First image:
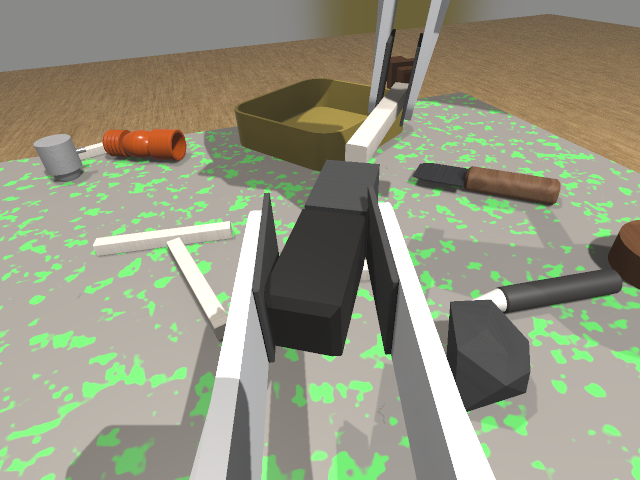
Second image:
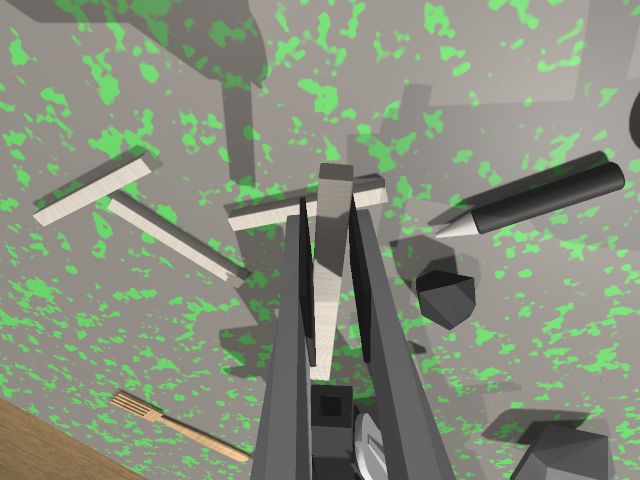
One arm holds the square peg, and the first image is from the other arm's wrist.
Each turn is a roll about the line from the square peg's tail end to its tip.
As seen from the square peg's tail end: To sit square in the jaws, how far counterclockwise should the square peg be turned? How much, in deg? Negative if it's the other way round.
5
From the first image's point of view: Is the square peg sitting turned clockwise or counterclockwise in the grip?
Counterclockwise
